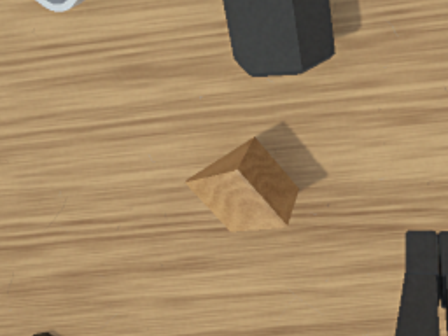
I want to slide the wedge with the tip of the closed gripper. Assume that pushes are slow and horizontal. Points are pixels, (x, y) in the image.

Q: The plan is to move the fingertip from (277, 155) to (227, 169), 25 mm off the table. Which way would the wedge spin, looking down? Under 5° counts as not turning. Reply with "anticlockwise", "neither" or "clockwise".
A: anticlockwise

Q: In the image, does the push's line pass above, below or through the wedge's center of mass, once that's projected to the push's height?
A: Above it

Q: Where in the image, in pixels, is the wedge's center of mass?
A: (247, 190)

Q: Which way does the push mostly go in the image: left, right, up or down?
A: left
